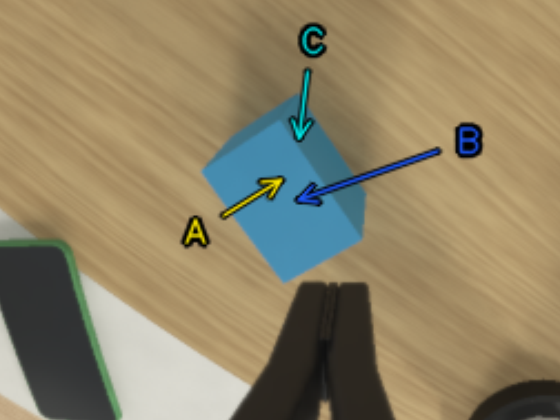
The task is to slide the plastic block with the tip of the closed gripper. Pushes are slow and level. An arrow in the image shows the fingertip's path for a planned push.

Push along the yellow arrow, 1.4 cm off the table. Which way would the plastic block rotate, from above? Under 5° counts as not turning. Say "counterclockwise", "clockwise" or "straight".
straight
